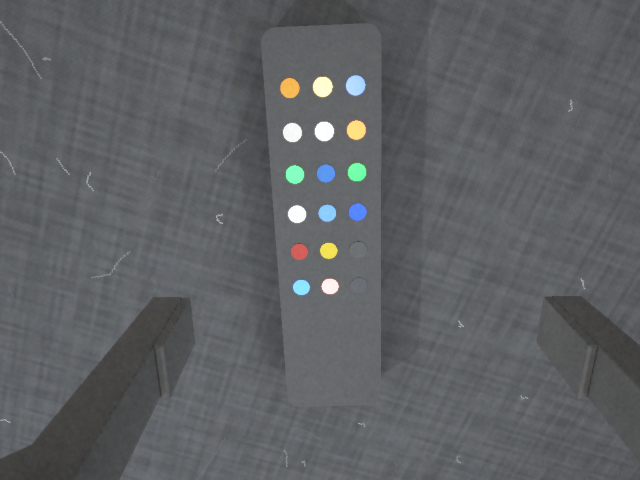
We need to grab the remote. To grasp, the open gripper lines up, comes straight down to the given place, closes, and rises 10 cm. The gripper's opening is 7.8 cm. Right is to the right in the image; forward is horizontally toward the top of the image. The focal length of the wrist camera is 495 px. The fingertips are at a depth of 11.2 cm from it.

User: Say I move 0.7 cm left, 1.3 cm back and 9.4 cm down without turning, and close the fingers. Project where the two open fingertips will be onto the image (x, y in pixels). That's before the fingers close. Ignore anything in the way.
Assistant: (235, 238) and (423, 237)

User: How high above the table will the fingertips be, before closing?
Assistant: 1.3 cm

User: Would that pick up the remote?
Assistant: Yes.

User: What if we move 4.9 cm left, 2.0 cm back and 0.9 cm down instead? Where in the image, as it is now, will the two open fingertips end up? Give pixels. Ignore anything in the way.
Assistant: (20, 370) and (322, 370)

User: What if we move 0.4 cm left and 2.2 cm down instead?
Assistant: (197, 280) and (489, 279)
